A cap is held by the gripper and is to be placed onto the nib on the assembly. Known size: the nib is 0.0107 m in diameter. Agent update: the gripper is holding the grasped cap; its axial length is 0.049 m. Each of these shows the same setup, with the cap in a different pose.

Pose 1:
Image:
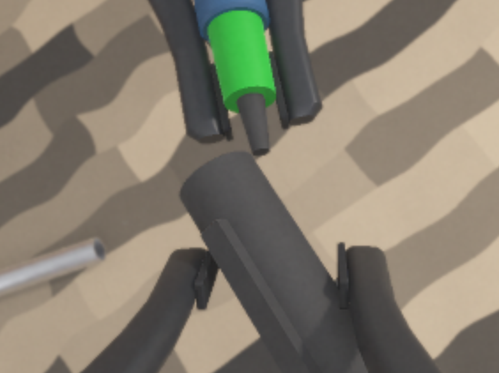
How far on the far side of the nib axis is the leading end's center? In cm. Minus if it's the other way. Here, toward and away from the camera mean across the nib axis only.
0.1
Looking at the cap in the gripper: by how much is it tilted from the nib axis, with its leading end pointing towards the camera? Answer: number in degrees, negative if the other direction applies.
0
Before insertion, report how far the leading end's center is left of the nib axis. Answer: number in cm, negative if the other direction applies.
0.9
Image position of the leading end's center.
(215, 176)
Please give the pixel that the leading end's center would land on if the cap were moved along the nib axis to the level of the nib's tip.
(213, 163)
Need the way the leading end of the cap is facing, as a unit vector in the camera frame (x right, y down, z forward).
[-0.53, -0.80, 0.29]

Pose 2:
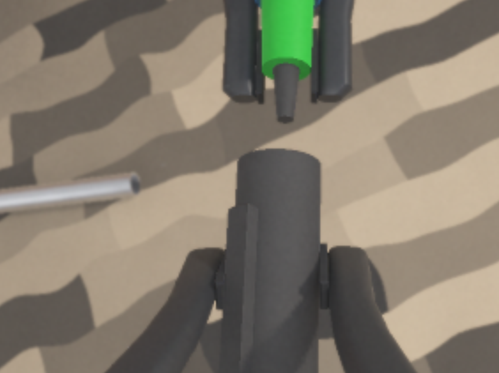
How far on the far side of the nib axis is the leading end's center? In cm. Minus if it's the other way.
-0.6
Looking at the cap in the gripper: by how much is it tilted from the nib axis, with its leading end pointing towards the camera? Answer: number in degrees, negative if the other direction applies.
2
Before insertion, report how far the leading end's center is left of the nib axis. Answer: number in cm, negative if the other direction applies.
0.1
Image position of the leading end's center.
(279, 162)
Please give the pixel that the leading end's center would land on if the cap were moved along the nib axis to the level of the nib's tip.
(280, 106)
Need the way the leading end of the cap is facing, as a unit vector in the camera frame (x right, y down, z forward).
[0.02, -0.96, 0.27]

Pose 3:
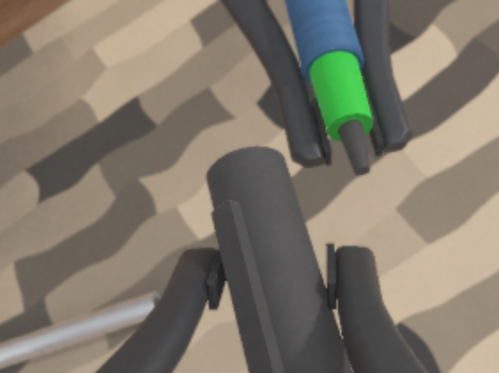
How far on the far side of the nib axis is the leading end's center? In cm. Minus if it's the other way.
-1.1
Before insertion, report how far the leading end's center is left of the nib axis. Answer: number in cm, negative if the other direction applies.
2.1
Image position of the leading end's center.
(246, 169)
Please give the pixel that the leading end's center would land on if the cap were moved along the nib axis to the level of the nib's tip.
(245, 166)
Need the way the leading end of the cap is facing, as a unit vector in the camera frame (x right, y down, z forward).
[-0.27, -0.84, 0.47]

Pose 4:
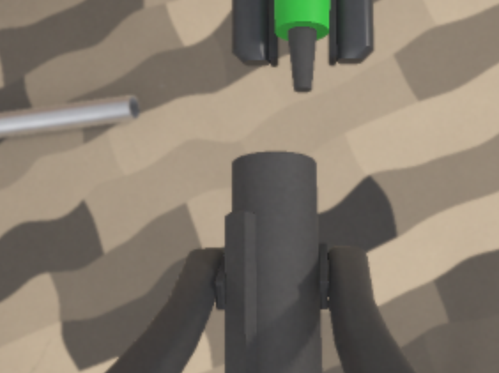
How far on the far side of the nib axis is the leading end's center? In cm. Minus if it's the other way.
0.1
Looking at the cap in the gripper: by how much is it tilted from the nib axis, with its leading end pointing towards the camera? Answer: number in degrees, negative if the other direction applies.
-4
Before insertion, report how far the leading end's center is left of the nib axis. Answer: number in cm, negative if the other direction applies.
0.5
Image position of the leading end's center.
(274, 162)
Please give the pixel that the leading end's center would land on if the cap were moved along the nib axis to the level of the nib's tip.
(273, 91)
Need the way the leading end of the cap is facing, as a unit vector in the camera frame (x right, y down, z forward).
[-0.02, -0.98, 0.20]

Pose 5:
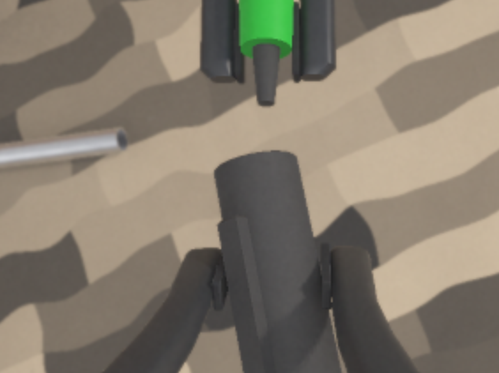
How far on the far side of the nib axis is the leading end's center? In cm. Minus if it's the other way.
-0.3
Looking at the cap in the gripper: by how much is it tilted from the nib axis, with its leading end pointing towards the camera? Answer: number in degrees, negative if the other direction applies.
-1
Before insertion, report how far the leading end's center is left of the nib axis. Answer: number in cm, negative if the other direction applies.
0.2
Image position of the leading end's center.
(255, 164)
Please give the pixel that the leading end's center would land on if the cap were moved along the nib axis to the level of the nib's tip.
(255, 97)
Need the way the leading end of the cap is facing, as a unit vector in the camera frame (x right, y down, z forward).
[-0.20, -0.96, 0.20]

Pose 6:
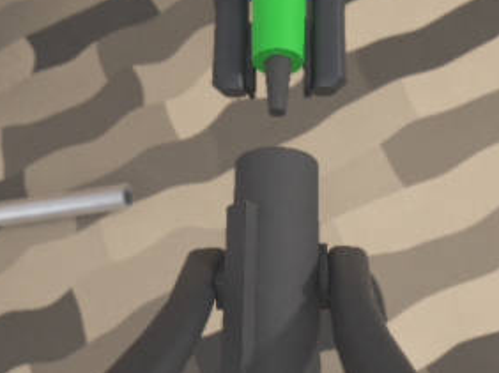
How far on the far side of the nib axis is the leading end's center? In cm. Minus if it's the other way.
0.0
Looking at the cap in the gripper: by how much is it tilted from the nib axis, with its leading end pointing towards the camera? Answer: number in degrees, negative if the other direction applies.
0
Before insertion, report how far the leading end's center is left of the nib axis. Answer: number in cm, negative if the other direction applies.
0.0
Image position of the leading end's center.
(276, 163)
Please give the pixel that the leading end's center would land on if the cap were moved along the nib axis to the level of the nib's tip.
(277, 112)
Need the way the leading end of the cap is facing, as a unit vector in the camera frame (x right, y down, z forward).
[-0.01, -0.94, 0.34]

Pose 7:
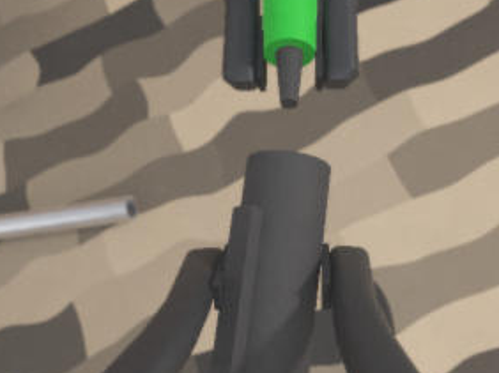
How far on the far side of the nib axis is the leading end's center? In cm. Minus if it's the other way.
0.2
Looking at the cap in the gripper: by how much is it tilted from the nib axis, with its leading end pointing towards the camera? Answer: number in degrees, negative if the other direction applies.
10
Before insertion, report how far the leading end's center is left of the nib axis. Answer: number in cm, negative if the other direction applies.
0.0
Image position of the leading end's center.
(289, 162)
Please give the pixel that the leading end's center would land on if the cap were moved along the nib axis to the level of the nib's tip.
(289, 108)
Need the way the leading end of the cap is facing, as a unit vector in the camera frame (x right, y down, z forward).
[0.11, -0.97, 0.22]

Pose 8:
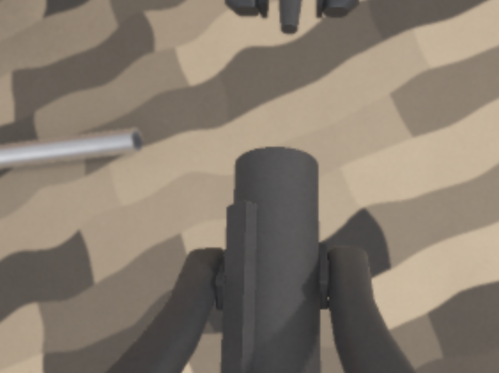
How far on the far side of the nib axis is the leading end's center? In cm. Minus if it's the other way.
0.4
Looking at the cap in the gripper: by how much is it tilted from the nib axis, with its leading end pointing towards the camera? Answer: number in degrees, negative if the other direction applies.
-2
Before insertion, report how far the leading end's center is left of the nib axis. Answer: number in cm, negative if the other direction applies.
0.1
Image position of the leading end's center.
(276, 163)
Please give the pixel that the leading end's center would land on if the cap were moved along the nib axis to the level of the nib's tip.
(281, 40)
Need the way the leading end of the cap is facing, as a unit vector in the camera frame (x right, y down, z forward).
[-0.01, -0.94, 0.34]
